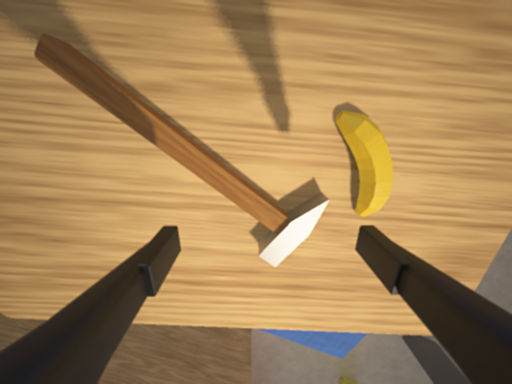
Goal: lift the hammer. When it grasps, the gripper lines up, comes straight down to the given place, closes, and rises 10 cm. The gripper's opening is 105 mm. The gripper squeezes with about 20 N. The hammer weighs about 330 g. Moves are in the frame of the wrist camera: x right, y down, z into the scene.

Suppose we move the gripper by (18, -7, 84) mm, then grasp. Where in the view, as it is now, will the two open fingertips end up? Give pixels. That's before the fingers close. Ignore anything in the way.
(229, 211) and (331, 211)

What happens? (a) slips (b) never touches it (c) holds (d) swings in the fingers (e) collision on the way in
c
